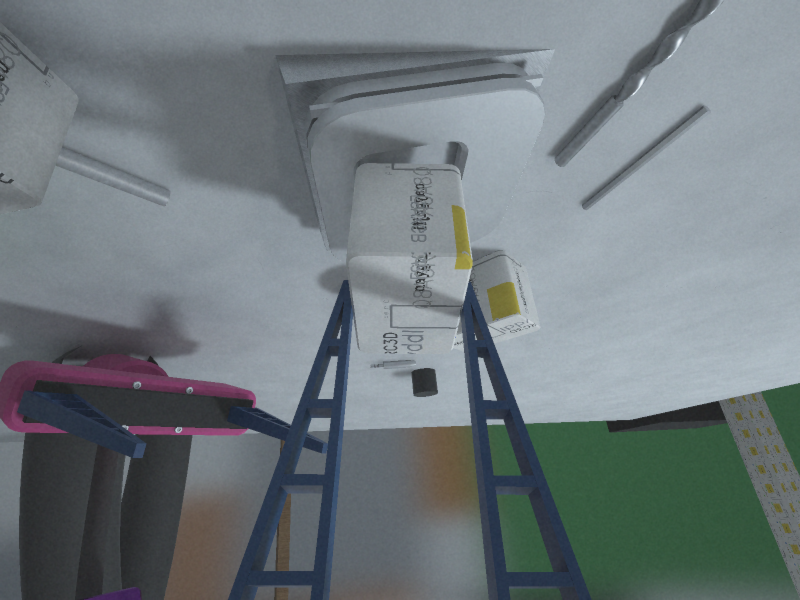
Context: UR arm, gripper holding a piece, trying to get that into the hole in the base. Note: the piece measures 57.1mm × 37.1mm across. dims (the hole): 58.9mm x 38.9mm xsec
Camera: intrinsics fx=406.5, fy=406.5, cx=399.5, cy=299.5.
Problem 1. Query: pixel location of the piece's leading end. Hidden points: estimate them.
[406, 224]
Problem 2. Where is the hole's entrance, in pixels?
[408, 205]
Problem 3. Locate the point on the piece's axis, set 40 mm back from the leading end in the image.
[407, 303]
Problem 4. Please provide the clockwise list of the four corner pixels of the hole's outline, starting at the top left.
[358, 160], [465, 143], [444, 237], [365, 251]
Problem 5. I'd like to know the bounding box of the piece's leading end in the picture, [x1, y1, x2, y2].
[357, 163, 459, 270]
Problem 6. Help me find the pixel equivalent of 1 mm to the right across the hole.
2.4
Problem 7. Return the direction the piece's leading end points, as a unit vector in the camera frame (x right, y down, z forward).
[0.00, -0.80, 0.60]
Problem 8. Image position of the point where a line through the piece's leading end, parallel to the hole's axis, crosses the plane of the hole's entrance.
[400, 205]
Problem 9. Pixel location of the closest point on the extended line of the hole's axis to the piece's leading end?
[414, 223]
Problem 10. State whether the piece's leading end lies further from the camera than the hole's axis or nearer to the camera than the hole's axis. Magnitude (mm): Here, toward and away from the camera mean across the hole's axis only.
nearer, 1.6 mm
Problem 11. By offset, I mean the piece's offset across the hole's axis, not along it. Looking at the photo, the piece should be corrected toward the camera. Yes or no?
No
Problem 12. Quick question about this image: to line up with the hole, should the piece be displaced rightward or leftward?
It should be displaced rightward.
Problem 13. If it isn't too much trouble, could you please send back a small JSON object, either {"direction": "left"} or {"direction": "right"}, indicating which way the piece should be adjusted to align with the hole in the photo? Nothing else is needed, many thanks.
{"direction": "right"}
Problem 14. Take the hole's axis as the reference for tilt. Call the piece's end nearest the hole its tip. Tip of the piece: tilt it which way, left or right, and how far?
11° to the left
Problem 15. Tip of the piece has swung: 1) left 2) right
2
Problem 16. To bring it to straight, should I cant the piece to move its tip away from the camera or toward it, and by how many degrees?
Tip toward the camera, 15°
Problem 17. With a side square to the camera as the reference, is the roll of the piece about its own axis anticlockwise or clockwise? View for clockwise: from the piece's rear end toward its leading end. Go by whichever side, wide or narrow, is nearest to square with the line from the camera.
clockwise
